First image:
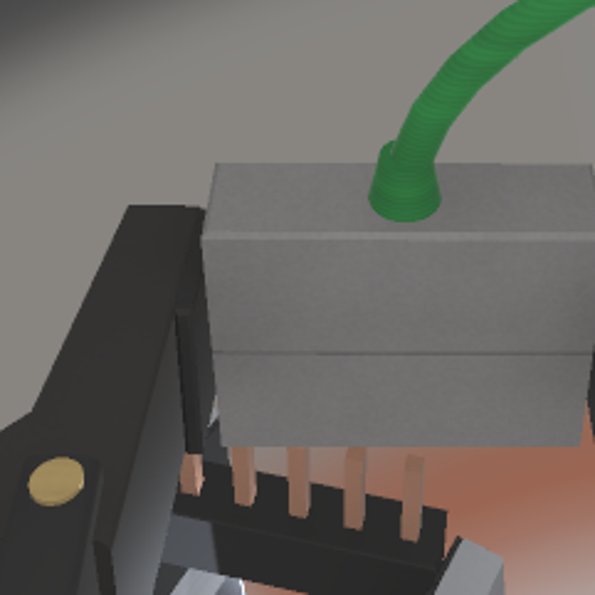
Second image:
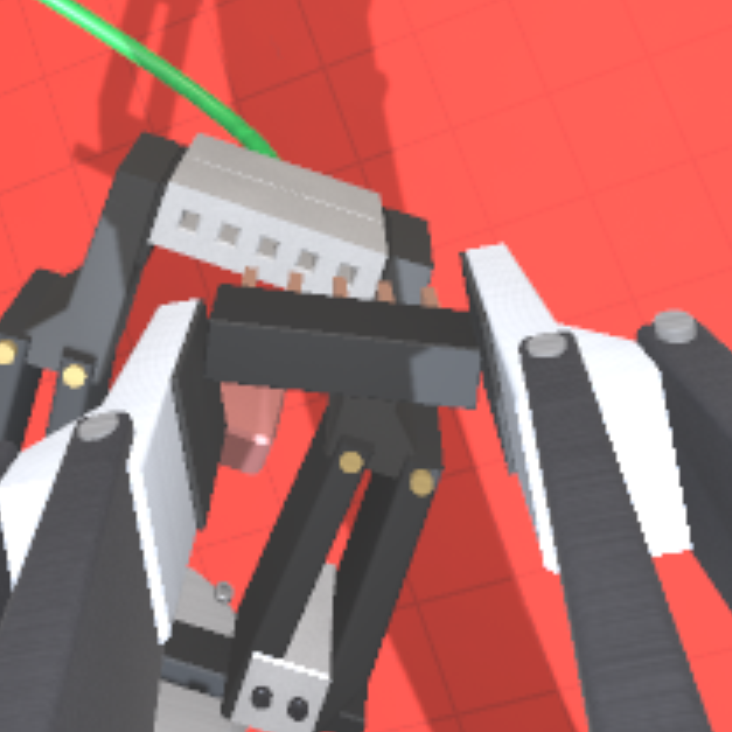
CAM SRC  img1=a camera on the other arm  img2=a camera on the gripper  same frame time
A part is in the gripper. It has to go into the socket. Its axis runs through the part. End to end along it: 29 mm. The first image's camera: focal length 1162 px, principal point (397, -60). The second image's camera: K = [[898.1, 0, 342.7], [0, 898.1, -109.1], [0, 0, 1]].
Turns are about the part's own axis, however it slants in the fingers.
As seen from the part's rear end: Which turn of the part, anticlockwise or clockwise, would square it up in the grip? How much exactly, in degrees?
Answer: 17 degrees anticlockwise
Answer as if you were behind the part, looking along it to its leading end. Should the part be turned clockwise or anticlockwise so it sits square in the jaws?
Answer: Anticlockwise
